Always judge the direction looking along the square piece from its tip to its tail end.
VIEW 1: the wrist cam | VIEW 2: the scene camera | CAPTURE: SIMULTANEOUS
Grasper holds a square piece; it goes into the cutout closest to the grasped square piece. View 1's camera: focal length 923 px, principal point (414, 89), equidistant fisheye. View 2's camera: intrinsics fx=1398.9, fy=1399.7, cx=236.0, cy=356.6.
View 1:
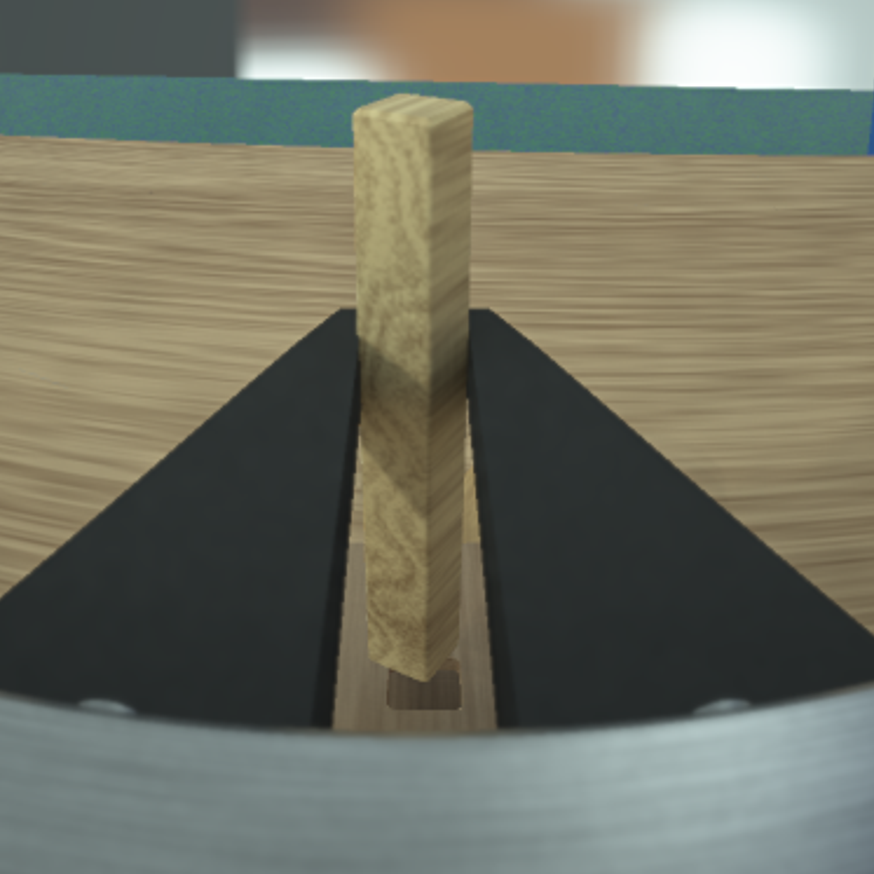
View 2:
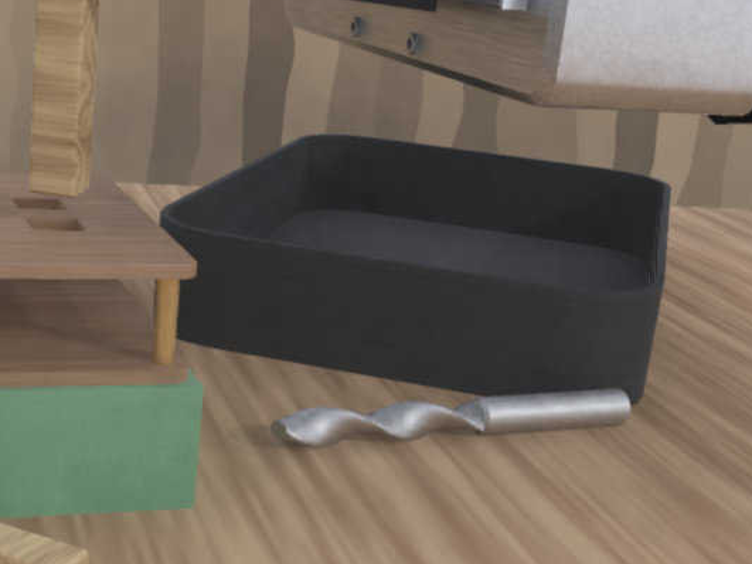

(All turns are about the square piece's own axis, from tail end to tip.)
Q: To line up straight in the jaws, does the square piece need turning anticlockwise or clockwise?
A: Clockwise

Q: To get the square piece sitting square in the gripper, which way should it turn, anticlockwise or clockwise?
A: Clockwise
